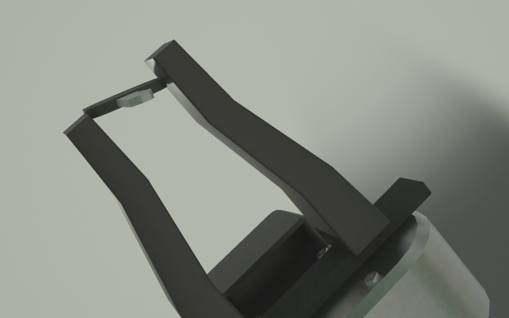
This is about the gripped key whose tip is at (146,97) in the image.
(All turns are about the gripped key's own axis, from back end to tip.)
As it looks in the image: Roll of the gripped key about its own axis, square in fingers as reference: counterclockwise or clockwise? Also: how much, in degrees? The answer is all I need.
Clockwise, 18°
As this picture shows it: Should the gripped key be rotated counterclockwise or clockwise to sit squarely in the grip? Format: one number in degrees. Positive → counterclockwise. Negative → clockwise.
18
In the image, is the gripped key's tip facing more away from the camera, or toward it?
Toward
